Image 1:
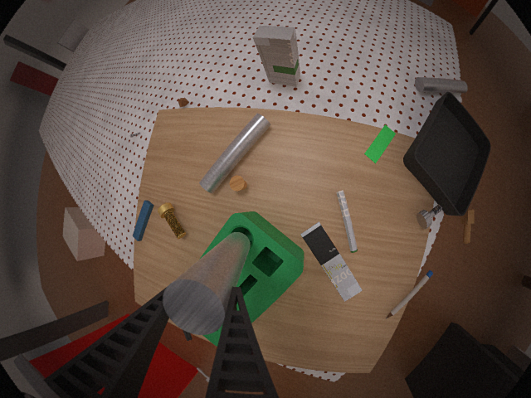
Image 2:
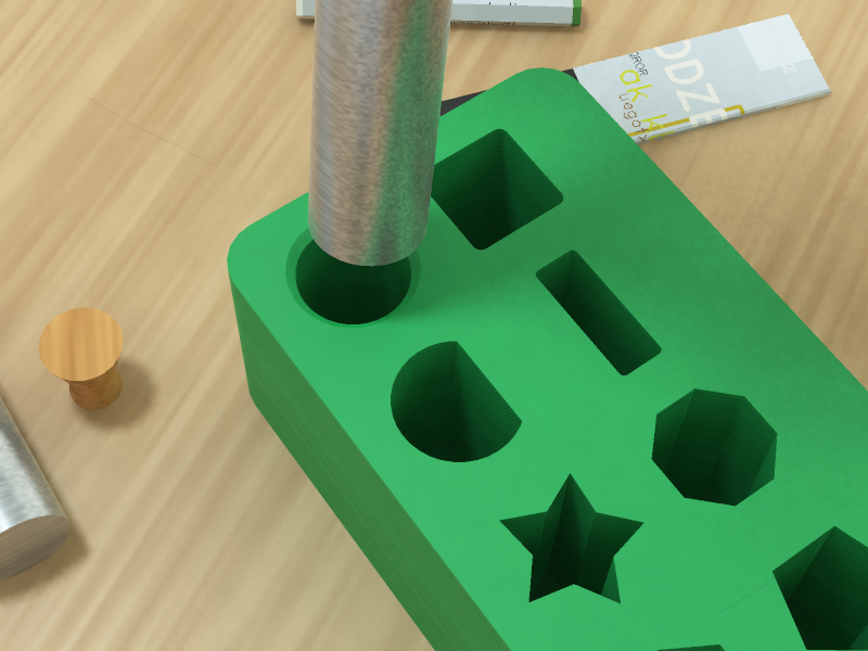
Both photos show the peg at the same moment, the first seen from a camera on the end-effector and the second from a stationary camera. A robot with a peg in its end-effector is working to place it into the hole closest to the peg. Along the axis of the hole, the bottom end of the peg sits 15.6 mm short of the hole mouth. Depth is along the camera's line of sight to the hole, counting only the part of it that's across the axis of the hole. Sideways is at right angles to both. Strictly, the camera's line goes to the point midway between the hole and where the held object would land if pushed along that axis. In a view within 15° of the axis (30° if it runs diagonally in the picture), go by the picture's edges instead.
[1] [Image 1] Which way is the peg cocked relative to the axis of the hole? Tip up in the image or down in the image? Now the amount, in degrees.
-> 6.0 deg up
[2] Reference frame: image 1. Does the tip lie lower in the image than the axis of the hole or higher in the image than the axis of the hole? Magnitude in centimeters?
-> 0.4 cm lower
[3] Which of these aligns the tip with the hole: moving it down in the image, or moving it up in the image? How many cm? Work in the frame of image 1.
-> 0.4 cm up
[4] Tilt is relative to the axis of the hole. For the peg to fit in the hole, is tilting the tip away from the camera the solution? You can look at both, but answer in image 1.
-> No
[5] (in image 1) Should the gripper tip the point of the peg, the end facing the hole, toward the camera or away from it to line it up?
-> Toward the camera
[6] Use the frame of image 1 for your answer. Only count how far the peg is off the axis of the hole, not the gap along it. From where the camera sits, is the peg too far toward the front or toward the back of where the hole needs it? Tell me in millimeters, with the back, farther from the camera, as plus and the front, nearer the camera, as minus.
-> -1 mm
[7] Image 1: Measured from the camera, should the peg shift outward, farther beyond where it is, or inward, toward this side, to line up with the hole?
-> Outward
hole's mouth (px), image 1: (240, 239)
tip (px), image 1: (237, 244)
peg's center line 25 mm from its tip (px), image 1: (232, 251)
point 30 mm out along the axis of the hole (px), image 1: (228, 244)
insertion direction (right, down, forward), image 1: [0.20, 0.03, 0.98]
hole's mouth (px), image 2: (353, 269)
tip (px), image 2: (367, 221)
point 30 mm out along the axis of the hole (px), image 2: (349, 189)
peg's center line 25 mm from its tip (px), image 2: (374, 130)
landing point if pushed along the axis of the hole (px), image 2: (368, 261)
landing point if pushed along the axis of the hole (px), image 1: (242, 241)
